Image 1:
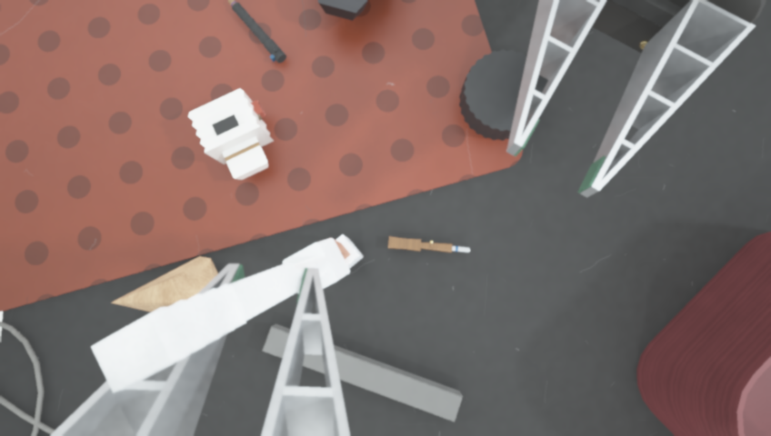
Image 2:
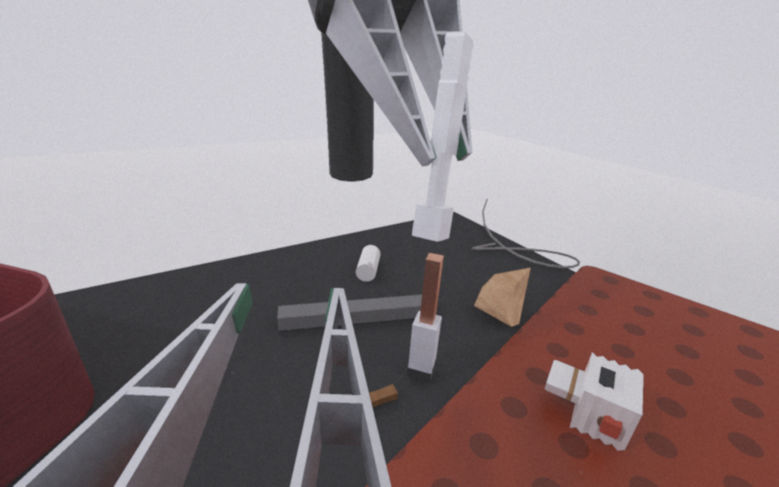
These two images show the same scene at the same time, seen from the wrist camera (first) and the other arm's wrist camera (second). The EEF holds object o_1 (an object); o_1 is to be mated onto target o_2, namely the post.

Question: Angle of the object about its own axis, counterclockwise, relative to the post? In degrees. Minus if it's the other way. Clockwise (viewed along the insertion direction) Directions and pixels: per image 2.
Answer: -12
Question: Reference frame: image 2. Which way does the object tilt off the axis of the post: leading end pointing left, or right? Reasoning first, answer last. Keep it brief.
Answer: Leading end at (430, 236)
50 mm back along its center line: (443, 147)
If it were straight, that would be at (440, 149)
The difference has a component of 3.4 px right
At about 1.9 px/mm, that's 3.4 / 1.9 = 1.8 mm
Its tail end leans asin(1.8 / 50) = 2° that way, so its leading end points left
=> Left
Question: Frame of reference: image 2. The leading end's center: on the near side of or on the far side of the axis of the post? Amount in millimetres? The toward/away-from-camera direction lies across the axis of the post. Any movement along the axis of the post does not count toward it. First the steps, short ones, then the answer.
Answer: Leading end at (430, 236), post at (434, 257)
Gap along the axis ≈ 10.7 mm
Pushed straight on, it lands at (428, 253)
Its miss has a component of 3.3 px to the far side
Scale that way ≈ 0.79 px/mm
Offset = 3.3 / 0.79 = 4.2 mm
=> Far side, 4.2 mm
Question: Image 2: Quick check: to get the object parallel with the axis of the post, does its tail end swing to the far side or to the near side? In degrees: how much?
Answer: Near side, 14°
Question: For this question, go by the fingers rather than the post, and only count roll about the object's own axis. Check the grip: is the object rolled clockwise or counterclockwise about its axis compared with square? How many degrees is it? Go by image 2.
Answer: Counterclockwise, 31°
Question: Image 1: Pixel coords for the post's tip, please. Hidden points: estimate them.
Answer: (328, 251)
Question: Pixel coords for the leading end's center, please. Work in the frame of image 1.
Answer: (325, 263)
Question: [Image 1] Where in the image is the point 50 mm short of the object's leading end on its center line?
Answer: (271, 288)
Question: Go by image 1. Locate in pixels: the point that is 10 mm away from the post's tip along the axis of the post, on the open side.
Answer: (325, 250)
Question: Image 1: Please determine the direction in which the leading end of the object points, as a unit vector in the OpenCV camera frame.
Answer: [0.19, -0.05, 0.98]
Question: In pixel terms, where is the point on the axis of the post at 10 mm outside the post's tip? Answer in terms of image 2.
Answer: (436, 241)
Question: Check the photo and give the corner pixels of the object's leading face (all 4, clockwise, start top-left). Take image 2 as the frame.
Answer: (411, 235), (423, 232), (449, 238), (438, 241)
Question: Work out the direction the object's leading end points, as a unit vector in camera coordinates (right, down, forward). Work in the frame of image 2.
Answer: [-0.12, 0.97, 0.22]
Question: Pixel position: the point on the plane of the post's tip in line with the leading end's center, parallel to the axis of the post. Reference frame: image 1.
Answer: (328, 263)
